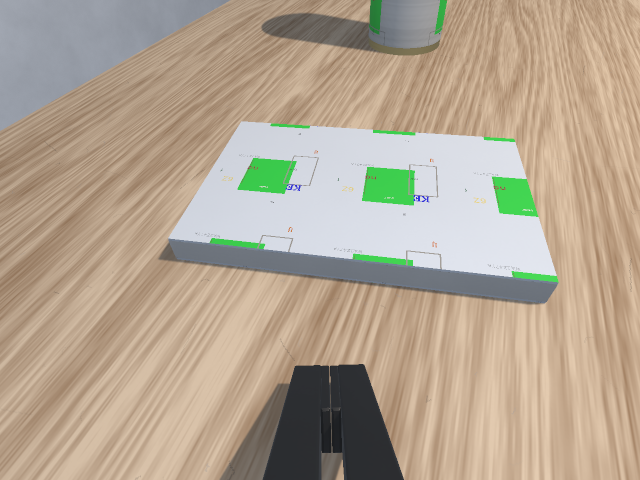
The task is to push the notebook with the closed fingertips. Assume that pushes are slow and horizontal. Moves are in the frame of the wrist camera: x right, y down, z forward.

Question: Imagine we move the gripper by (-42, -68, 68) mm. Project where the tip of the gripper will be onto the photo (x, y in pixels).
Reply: (231, 174)

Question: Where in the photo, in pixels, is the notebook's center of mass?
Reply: (361, 193)

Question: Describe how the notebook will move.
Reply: It slides, and turns clockwise by about 35° (seen from above).
